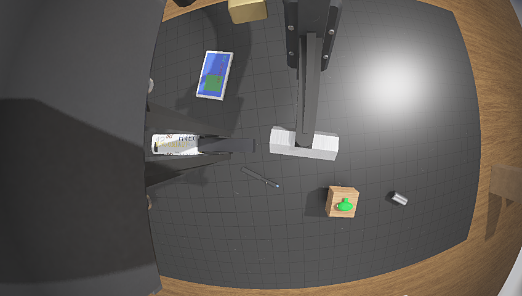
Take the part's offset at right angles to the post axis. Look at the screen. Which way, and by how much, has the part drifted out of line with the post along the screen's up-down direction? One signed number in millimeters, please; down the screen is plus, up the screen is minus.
-4.8 mm

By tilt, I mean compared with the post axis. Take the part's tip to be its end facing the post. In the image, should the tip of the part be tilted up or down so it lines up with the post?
down
